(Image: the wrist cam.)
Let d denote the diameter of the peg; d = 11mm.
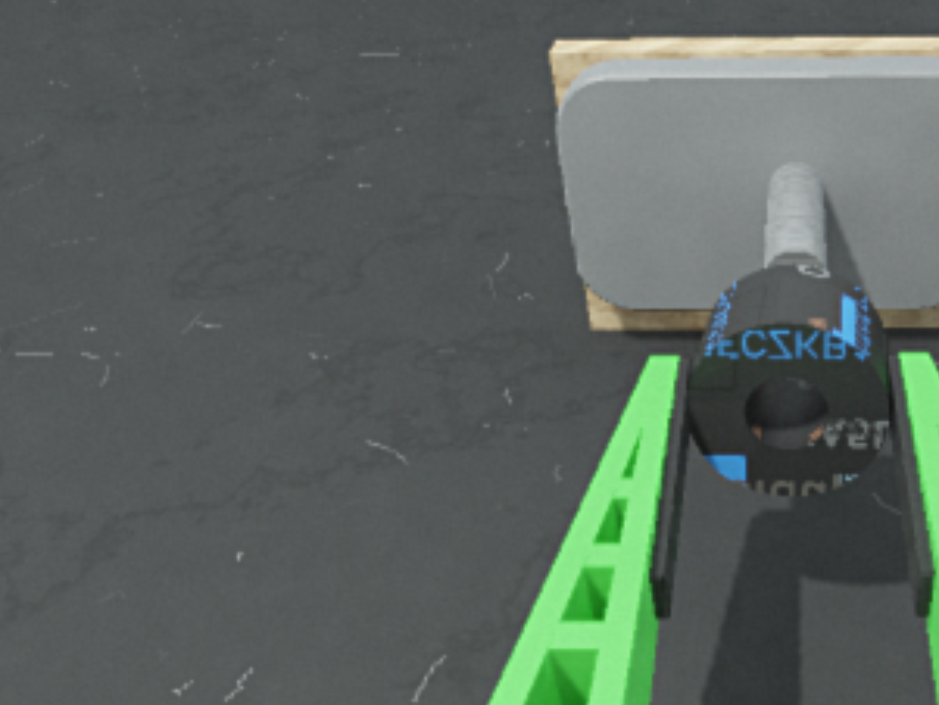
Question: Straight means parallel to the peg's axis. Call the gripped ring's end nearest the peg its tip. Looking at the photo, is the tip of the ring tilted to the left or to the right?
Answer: To the right.

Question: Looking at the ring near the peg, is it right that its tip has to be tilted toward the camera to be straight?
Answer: Yes

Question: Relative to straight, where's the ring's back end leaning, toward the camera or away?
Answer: It's leaning toward the camera.
